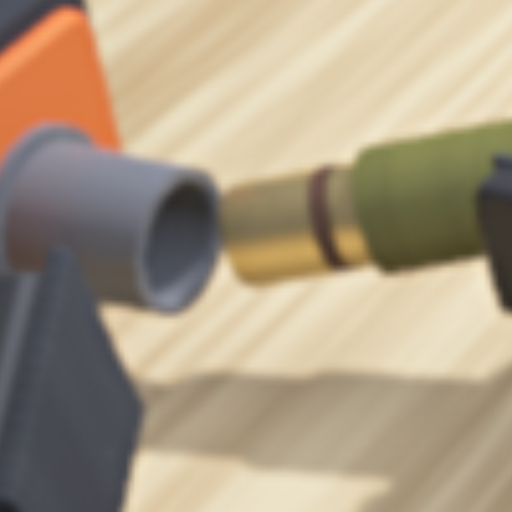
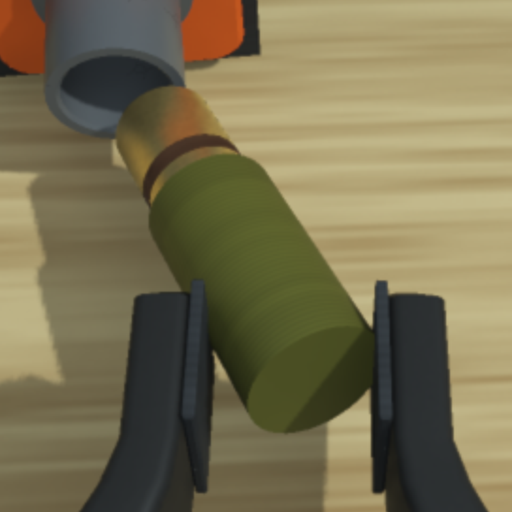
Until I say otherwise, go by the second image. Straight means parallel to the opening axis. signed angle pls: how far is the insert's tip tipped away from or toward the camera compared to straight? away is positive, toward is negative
+14°

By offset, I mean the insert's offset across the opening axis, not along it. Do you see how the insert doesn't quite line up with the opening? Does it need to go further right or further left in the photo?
It needs to go further left.

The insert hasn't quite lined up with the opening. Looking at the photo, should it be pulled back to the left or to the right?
It should be pulled back to the left.

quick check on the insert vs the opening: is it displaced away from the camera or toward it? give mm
away from the camera, 1 mm

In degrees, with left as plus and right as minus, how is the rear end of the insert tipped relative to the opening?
-18°

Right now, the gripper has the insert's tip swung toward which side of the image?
Left
